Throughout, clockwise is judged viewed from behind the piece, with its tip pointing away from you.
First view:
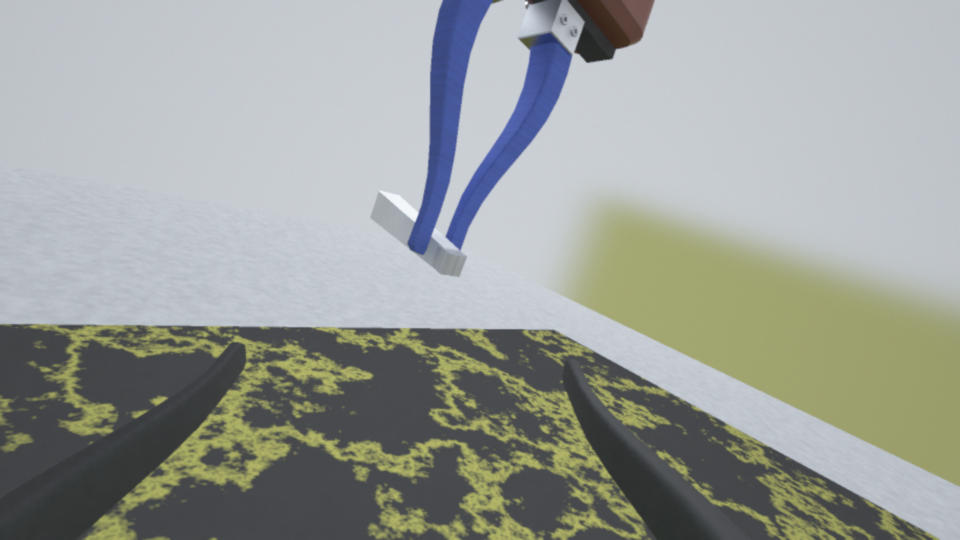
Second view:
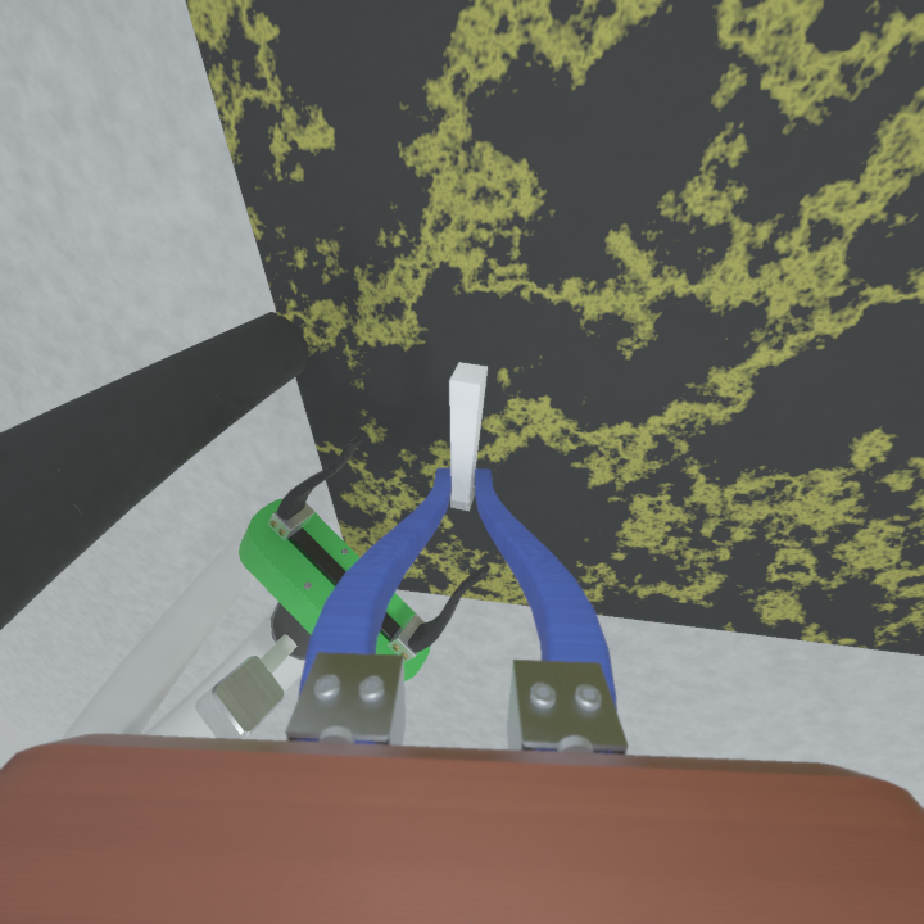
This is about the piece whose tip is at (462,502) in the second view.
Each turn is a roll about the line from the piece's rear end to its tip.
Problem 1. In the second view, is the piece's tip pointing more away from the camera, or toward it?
Away

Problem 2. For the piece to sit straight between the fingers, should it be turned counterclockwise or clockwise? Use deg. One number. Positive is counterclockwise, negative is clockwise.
12
